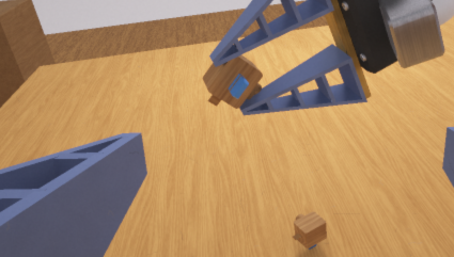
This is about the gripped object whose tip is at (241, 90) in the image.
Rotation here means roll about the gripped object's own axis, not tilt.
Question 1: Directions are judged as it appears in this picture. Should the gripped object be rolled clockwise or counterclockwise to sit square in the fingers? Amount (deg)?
Clockwise, 26°
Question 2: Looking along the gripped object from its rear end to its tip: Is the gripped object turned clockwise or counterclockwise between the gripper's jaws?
Clockwise
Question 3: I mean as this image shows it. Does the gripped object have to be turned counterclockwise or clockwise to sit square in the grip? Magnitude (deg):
Clockwise, 26°
